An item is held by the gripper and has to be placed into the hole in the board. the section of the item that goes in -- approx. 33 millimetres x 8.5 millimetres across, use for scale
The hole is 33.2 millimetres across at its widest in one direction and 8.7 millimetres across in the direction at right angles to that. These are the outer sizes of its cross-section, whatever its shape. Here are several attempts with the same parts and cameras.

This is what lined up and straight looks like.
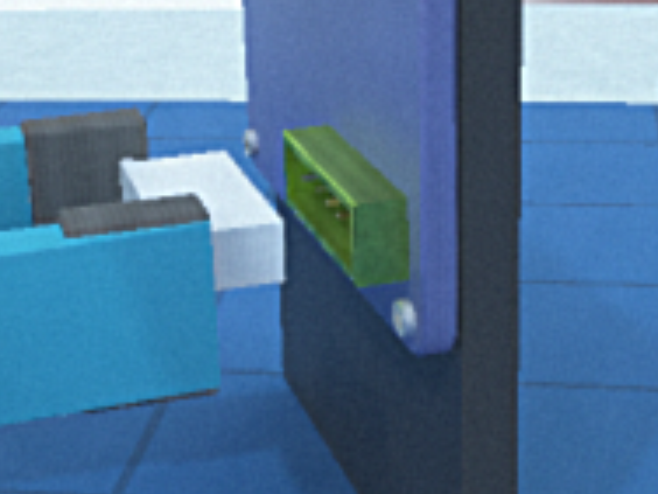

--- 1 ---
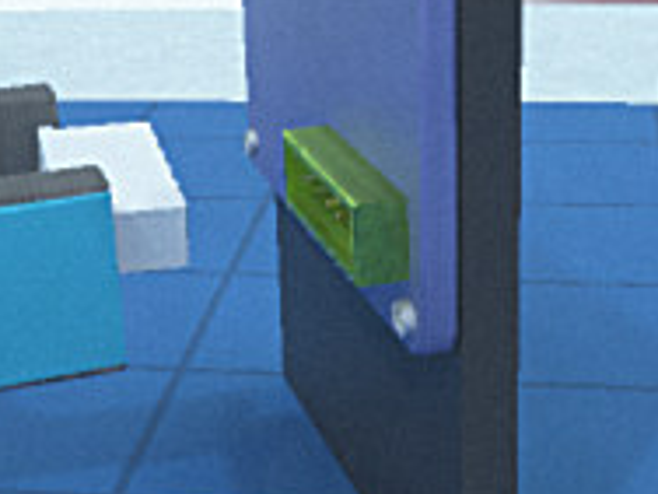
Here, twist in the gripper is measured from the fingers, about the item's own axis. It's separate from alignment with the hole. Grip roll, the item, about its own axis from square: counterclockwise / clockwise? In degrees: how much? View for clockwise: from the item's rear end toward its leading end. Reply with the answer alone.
4° clockwise
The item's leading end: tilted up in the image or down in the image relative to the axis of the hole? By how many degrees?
2° down
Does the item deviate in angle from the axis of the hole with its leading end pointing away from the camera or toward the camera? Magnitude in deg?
2° toward
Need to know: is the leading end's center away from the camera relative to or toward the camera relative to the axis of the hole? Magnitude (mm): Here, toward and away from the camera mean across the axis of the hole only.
4 mm toward
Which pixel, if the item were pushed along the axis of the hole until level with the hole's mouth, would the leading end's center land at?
(319, 170)
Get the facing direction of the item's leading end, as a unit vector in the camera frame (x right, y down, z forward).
[0.98, -0.09, 0.16]

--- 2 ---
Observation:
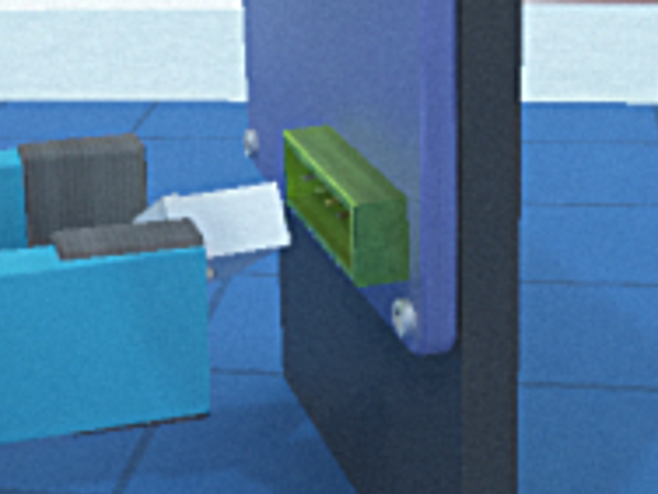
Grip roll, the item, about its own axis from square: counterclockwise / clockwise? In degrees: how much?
29° counterclockwise
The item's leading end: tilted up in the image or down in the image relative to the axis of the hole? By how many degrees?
1° up
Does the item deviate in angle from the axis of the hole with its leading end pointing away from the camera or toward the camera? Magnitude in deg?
7° away
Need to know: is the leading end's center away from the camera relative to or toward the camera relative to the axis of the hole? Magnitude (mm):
1 mm away
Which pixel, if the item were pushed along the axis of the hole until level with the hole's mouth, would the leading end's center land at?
(317, 226)
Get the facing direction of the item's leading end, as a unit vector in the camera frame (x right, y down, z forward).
[0.94, -0.14, 0.31]

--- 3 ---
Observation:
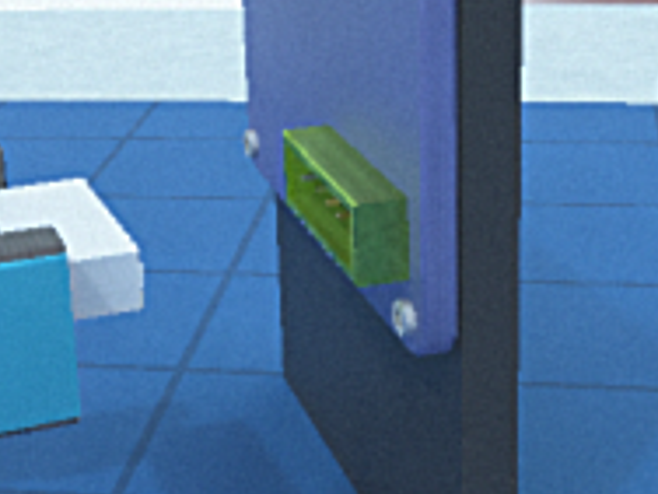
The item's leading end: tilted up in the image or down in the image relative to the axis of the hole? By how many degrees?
1° up
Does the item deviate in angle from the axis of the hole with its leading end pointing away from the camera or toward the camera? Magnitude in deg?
5° away
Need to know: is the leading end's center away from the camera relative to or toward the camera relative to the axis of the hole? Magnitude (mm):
7 mm away
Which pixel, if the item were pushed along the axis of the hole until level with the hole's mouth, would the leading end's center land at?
(306, 214)
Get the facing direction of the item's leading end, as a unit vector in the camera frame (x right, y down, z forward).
[0.95, -0.14, 0.27]

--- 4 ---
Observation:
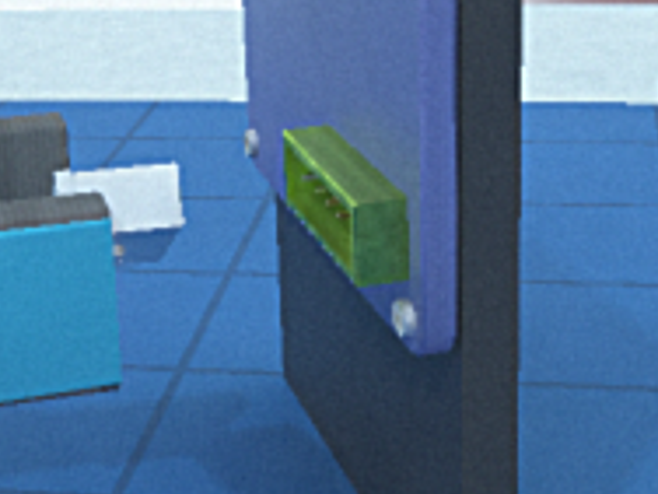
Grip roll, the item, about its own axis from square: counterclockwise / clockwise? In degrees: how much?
29° counterclockwise
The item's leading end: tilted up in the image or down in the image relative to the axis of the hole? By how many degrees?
2° down
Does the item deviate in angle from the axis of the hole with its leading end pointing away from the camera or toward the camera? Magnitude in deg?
3° toward
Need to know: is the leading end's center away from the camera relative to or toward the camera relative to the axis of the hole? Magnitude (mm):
4 mm away
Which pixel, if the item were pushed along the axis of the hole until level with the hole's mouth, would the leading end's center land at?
(309, 197)
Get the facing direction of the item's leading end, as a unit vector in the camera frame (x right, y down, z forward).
[0.99, -0.10, 0.13]

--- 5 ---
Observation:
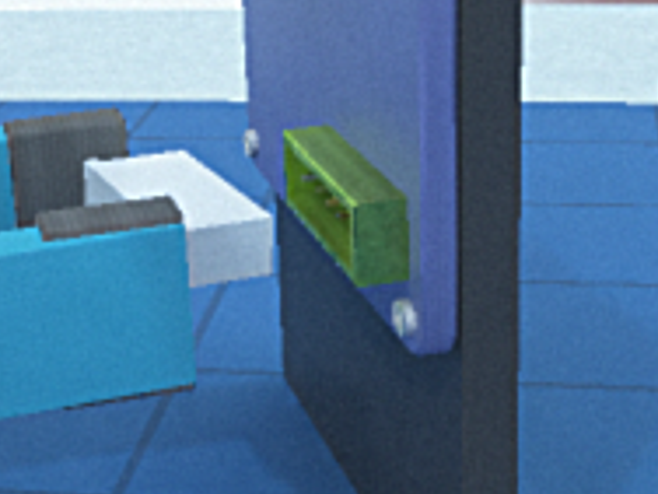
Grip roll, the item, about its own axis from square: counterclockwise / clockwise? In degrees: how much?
0°
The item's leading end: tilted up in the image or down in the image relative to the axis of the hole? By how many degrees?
1° up
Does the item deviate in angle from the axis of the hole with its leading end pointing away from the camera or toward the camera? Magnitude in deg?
10° away
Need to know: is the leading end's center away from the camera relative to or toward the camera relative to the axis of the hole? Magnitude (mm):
9 mm away
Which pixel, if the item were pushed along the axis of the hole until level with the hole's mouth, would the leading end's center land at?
(300, 199)
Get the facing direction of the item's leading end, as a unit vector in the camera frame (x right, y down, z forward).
[0.92, -0.14, 0.36]

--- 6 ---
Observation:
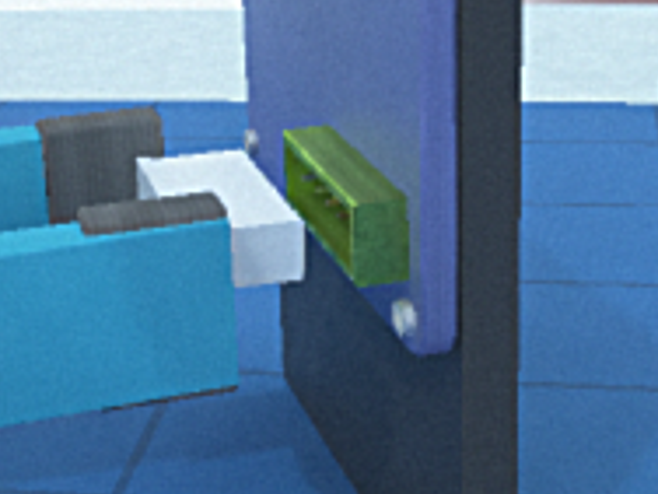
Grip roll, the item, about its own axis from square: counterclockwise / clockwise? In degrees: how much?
0°
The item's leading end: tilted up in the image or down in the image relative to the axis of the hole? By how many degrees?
0°
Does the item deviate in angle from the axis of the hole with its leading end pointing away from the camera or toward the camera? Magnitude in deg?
0°
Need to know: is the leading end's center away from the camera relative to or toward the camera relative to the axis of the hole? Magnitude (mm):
0 mm
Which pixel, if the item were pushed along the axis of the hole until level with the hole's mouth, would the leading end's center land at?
(316, 204)
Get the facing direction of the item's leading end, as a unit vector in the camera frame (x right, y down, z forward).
[0.97, -0.12, 0.19]

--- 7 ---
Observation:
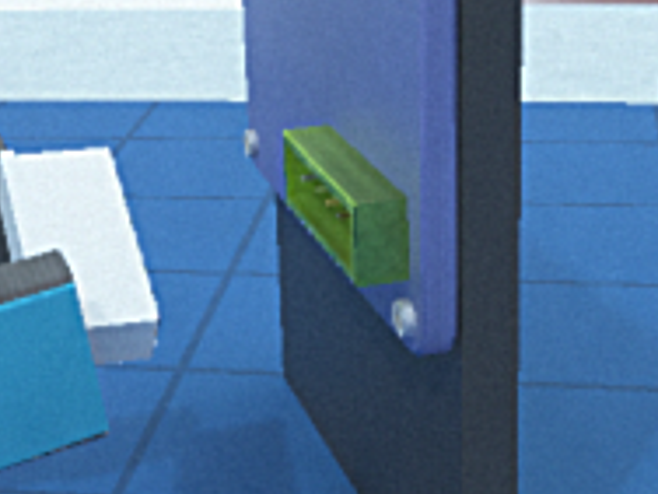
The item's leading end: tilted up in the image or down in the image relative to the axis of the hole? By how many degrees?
2° down
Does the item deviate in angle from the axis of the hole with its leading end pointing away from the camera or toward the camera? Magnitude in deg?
5° away
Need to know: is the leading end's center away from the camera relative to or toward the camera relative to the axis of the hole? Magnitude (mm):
4 mm away
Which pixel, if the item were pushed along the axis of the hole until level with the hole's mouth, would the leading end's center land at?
(311, 225)
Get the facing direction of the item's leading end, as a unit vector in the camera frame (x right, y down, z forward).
[0.96, -0.09, 0.27]
